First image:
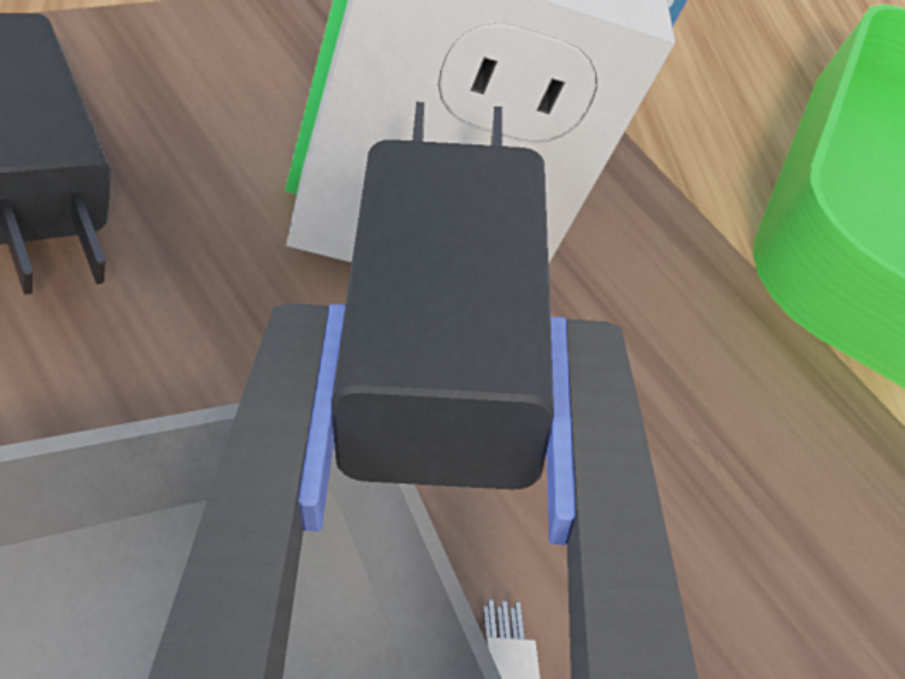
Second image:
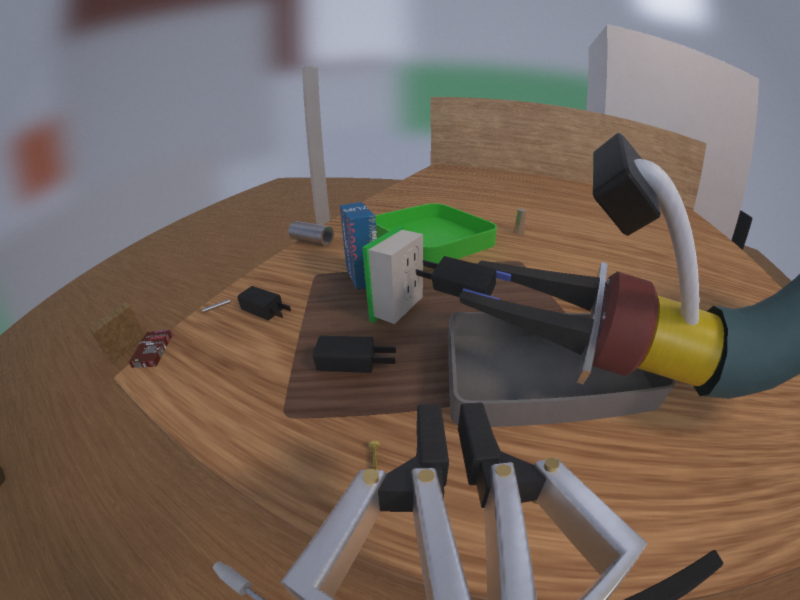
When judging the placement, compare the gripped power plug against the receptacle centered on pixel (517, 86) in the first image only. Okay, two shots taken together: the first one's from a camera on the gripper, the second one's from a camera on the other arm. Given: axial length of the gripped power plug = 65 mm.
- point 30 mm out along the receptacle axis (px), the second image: (440, 267)
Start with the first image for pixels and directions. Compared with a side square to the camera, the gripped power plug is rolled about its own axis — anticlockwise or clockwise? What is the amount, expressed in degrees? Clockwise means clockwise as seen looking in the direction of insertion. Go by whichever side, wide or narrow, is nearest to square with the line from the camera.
clockwise, 0.2°
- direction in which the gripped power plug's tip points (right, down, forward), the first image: [0.04, -0.76, 0.65]
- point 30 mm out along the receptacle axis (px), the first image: (518, 198)
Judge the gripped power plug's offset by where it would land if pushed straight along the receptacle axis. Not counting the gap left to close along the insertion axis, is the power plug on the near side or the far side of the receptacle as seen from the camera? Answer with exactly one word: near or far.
near
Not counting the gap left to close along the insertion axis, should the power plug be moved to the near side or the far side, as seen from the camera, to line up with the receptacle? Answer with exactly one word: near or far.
far
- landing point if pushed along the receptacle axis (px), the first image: (461, 67)
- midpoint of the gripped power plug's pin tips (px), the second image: (419, 267)
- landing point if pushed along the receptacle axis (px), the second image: (405, 263)
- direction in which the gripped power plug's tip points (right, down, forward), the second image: [-0.85, -0.26, 0.45]
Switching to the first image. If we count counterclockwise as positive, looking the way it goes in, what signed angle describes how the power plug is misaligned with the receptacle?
15.6°
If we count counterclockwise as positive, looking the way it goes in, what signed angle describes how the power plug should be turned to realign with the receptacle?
-15.6°
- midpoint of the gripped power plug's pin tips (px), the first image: (458, 118)
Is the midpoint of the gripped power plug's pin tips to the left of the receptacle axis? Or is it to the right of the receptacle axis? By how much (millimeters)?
left, 10.0 mm
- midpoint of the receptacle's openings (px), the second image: (411, 259)
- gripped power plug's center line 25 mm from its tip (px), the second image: (445, 274)
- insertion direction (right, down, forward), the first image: [0.04, -0.76, 0.65]
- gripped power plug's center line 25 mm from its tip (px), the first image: (452, 220)
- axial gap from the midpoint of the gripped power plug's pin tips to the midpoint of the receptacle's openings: 14.5 mm
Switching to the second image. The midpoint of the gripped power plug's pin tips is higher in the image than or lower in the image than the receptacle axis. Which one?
lower
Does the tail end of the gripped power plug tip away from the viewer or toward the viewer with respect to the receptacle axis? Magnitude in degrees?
0.0°
